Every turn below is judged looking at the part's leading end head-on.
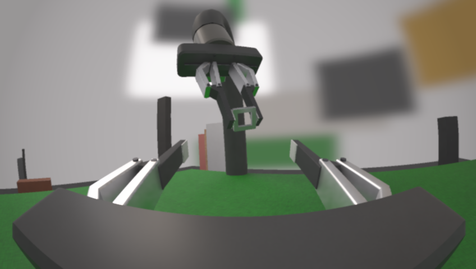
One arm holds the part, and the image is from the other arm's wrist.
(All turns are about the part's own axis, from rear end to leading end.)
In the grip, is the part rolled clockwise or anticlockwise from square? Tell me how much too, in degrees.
Anticlockwise, 6.2°
